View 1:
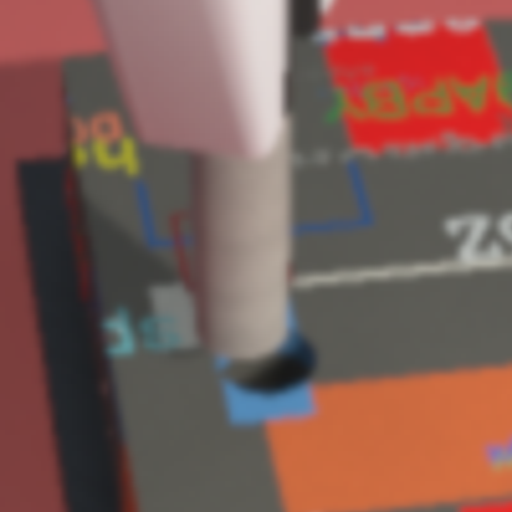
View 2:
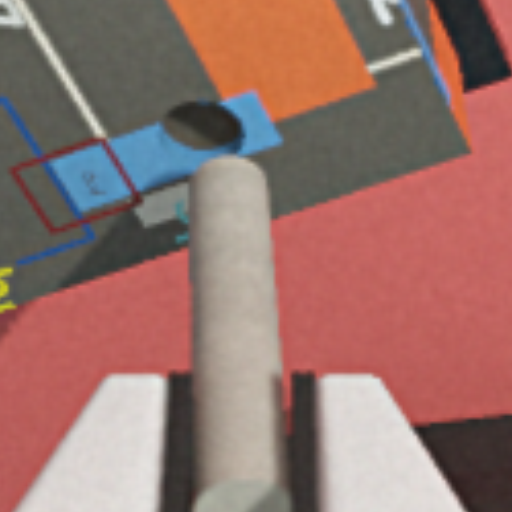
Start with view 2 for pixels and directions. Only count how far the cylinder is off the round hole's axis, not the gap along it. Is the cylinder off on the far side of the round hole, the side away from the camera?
Yes

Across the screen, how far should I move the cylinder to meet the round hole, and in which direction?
3 mm to the left

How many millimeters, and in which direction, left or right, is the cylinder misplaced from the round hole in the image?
3 mm, right

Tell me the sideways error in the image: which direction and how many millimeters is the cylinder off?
Right, 3 mm

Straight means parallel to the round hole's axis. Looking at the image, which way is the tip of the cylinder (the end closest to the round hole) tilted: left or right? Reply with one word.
left

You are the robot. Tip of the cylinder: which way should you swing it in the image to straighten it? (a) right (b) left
a
